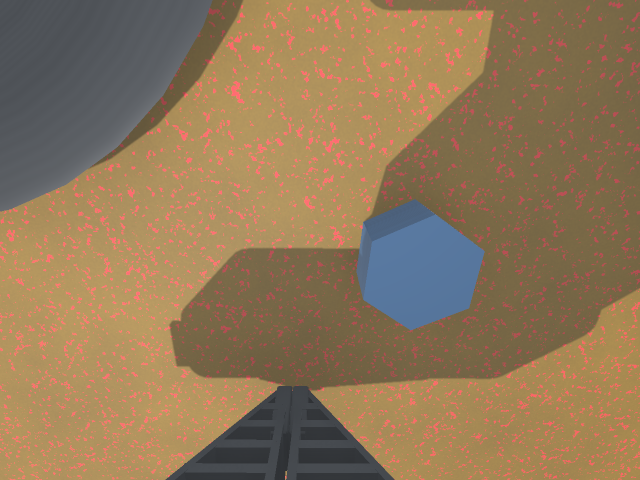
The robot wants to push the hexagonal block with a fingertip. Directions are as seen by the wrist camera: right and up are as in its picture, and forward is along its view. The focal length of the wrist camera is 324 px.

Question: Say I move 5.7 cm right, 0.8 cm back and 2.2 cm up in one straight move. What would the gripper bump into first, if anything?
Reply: Nothing
